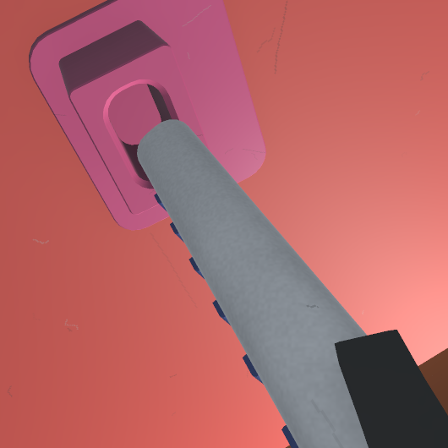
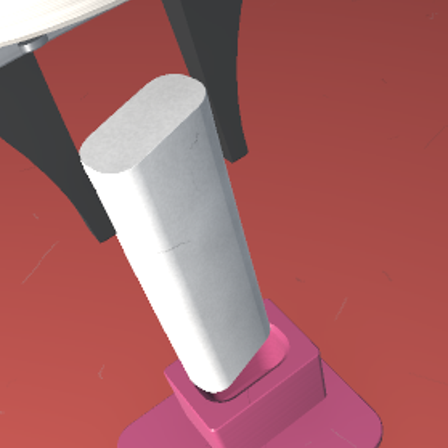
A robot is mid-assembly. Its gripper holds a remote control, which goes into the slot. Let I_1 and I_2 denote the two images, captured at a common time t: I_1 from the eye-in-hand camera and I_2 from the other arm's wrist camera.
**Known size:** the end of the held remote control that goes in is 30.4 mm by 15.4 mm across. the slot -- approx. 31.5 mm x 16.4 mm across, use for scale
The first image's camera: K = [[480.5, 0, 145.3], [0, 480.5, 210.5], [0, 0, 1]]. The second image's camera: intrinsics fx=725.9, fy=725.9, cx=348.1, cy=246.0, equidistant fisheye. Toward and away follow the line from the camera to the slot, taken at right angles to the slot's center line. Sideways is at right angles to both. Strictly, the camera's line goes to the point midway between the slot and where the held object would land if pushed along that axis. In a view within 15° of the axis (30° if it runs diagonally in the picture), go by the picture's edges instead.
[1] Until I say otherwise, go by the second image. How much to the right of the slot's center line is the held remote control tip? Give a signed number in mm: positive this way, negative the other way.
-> -2.2
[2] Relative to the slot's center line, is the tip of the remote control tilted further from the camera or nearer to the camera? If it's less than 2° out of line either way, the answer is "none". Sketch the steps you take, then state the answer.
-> If it were straight, the remote control would be seen about 32° from end-on
It's seen about 31° from end-on
Its rear end leans 32 - 31 = 1° nearer to the camera, so its tip points further from the camera
=> none
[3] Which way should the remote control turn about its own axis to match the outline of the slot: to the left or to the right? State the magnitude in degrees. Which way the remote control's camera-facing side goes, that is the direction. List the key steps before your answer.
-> Across its tip, its midline runs from (199, 387) to (258, 314)
Matched to the slot, that would run from (190, 379) to (268, 321)
So it's rolled about 16° to the right
=> left, 16°
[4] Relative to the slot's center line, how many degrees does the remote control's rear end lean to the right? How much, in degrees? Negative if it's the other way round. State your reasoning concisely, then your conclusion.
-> Tip at (229, 349)
50 mm back along its center line: (192, 255)
If it were straight, that would be at (195, 249)
The difference has a component of 4.4 px to the left
At about 3.93 px/mm, that's 4.4 / 3.93 = 1.1 mm
Its rear end leans asin(1.1 / 50) = 1° that way, so its tip points to the right
=> -1
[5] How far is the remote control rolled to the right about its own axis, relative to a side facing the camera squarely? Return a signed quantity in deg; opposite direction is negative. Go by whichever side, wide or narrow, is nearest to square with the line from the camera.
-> 33
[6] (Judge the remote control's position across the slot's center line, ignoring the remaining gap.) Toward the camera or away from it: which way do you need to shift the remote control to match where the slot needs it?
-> Away
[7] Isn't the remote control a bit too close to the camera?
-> Yes
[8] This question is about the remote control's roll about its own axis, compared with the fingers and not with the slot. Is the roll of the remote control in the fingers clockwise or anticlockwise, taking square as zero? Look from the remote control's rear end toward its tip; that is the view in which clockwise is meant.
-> anticlockwise
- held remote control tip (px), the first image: (184, 168)
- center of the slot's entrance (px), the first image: (149, 137)
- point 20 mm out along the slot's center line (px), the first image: (168, 168)
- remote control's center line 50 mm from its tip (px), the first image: (274, 295)
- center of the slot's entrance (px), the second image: (240, 361)
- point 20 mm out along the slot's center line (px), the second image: (230, 329)
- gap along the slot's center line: 17.1 mm
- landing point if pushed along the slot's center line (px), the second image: (239, 376)
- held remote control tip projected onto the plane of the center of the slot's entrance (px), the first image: (167, 142)
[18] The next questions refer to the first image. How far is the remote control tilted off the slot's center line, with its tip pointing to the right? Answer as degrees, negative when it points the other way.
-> -2
